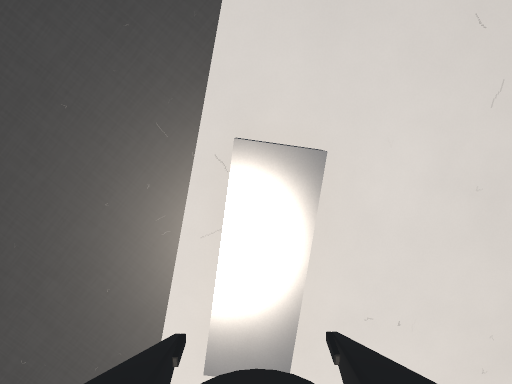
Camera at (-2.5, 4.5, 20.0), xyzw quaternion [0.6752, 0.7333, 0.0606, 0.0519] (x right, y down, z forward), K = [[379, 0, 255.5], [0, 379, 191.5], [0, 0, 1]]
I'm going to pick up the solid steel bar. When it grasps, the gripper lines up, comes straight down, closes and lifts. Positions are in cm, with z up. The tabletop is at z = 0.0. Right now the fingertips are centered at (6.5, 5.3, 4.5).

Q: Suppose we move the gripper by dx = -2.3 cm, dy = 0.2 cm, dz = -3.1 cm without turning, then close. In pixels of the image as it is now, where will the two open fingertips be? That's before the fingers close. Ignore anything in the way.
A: (203, 264) and (323, 262)

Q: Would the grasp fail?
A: No

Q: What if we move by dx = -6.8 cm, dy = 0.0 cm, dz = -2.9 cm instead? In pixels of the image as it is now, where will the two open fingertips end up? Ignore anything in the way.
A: (204, 178) and (330, 177)

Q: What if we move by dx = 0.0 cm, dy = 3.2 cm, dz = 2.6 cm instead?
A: (260, 380) and (423, 378)

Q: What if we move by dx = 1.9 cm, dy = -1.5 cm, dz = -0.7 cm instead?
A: (154, 364) and (286, 362)
